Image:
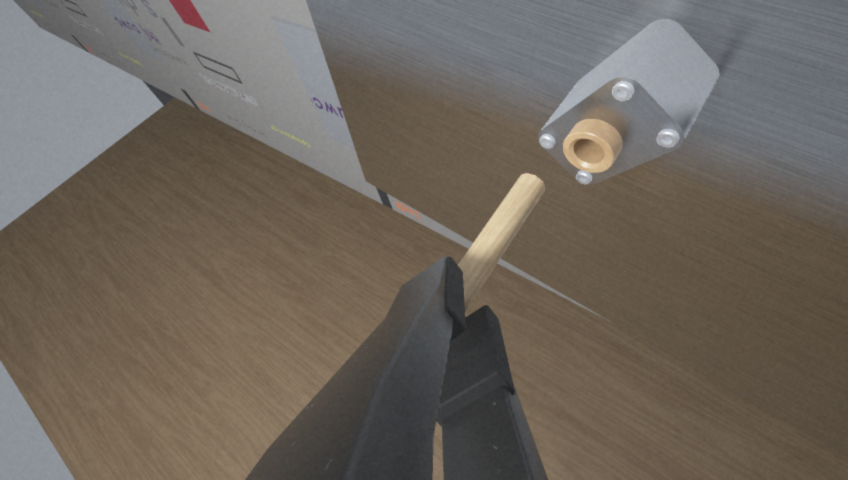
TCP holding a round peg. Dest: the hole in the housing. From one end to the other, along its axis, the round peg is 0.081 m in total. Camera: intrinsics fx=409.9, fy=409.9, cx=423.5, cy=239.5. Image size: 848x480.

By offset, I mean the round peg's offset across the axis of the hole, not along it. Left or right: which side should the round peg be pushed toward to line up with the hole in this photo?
right
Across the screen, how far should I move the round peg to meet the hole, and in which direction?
10.7 mm to the right
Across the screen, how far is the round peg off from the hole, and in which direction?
10.7 mm to the left
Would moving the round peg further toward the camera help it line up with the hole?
Yes
